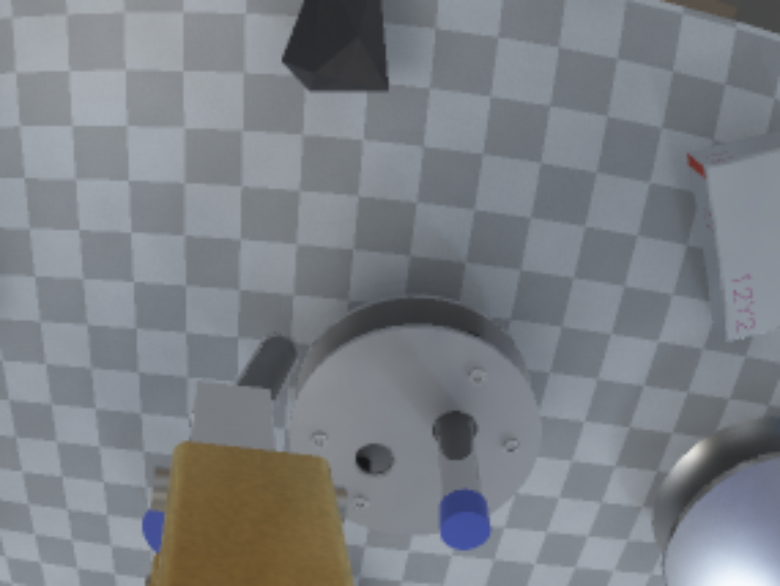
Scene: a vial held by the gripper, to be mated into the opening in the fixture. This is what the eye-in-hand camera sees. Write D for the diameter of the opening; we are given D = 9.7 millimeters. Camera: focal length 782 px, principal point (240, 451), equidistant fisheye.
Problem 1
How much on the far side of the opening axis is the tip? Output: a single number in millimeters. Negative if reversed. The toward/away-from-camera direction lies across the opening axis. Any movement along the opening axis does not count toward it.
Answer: -36.6
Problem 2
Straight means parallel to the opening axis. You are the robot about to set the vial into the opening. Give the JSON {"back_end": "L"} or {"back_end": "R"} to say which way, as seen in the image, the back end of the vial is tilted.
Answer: {"back_end": "L"}
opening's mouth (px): (374, 461)
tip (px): (281, 349)
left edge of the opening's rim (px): (355, 459)
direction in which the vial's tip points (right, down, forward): [0.27, -0.52, 0.81]
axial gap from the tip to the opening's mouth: 13.1 mm
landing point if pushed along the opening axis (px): (287, 320)
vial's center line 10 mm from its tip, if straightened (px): (275, 373)
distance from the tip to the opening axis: 43.6 mm
